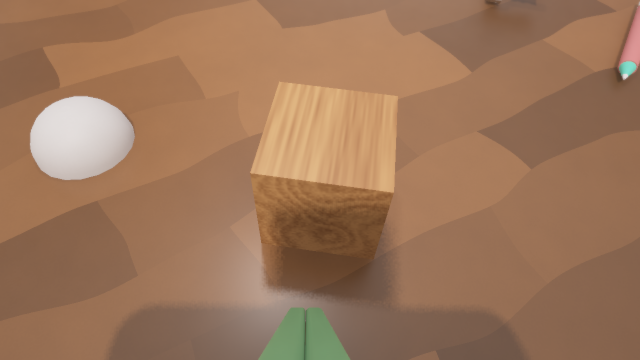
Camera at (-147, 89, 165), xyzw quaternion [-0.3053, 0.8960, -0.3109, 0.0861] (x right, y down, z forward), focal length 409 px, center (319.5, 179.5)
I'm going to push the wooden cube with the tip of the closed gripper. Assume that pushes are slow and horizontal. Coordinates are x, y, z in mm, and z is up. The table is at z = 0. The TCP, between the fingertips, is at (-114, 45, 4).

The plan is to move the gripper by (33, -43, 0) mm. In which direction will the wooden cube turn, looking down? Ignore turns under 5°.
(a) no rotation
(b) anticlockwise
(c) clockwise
c

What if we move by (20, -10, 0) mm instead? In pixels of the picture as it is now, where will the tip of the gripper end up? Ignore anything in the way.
(283, 269)

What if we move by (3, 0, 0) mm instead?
(299, 311)

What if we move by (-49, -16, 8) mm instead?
(440, 357)
